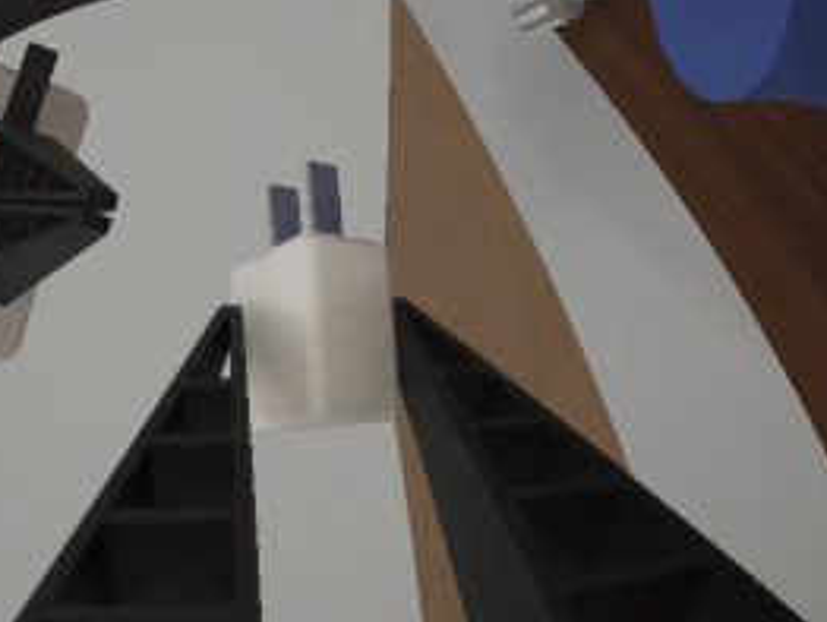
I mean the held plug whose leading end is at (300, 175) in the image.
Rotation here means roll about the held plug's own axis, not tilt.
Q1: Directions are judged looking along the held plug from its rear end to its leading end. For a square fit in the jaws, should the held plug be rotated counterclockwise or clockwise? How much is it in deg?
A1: counterclockwise, 30°
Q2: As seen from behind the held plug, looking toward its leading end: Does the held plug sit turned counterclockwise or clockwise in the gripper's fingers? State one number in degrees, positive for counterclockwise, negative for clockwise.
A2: -30
